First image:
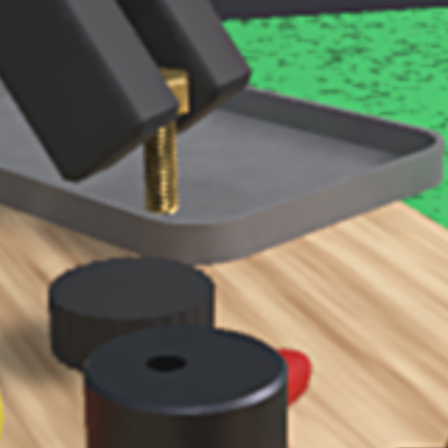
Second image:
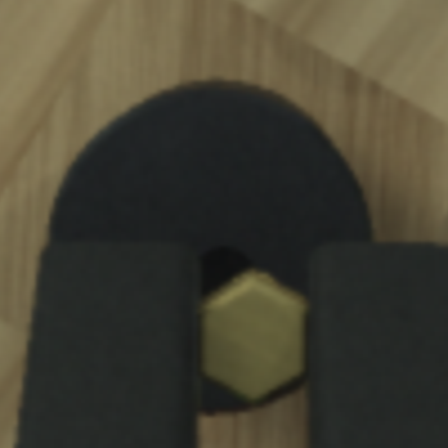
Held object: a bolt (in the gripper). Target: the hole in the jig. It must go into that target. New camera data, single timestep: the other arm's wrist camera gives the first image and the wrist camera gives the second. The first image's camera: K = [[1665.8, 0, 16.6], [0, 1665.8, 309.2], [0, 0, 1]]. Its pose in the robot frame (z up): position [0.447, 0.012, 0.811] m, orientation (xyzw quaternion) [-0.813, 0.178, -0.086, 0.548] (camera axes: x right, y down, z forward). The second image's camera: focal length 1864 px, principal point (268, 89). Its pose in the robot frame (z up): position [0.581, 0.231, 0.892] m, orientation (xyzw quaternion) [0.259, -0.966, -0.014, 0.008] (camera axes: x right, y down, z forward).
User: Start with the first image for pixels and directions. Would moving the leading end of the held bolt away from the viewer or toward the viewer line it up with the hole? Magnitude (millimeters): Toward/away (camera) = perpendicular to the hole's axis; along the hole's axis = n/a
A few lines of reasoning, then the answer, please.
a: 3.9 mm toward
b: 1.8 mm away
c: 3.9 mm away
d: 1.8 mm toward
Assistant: Tip at (161, 208), hole at (166, 363)
Gap along the axis ≈ 30.9 mm
Pushed straight in, it lands at (165, 372)
Its miss has a component of 9.2 px toward the viewer
Scale that way ≈ 2.34 px/mm
Offset = 9.2 / 2.34 = 3.9 mm
So: c

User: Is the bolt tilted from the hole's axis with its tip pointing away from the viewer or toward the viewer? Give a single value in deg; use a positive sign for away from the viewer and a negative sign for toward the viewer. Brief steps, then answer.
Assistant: Tip at (161, 208)
10 mm back along its center line: (160, 152)
If it were straight, that would be at (160, 152)
The difference has a component of 0.0 px away from the viewer
At about 1.78 px/mm, that's 0.0 / 1.78 = 0.0 mm
Its back end leans asin(0.0 / 10) = 0° that way
So: 0
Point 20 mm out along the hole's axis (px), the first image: (163, 260)
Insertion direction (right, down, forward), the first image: [0.06, 0.92, 0.38]
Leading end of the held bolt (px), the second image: (253, 302)
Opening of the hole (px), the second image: (223, 280)
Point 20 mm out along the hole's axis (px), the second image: (220, 306)
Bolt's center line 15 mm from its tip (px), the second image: (253, 327)
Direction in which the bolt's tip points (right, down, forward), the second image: [-0.01, -0.03, 1.00]
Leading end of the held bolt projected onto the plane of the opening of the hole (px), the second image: (253, 262)
